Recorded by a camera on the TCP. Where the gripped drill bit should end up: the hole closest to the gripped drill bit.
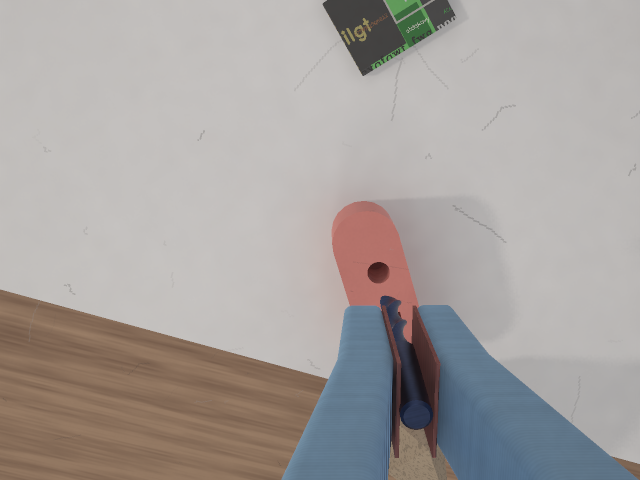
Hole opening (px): (378, 272)
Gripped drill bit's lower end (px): (390, 301)
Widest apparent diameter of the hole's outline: 23 px
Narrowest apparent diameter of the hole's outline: 21 px
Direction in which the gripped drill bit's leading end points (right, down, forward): [0.03, -0.23, 0.97]
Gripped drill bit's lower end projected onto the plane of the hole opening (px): (381, 271)
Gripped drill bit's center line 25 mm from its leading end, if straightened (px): (402, 340)

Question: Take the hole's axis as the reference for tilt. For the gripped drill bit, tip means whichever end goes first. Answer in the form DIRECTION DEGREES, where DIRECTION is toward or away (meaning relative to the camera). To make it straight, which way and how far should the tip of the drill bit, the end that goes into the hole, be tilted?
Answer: toward 1.5

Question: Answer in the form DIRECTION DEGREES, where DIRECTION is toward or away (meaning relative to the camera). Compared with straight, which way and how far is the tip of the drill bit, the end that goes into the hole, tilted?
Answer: away 1.5

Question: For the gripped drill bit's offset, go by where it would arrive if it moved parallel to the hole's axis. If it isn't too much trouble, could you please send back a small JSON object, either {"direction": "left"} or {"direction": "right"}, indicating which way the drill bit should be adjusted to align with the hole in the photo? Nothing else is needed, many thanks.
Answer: {"direction": "left"}

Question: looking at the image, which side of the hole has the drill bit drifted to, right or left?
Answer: right
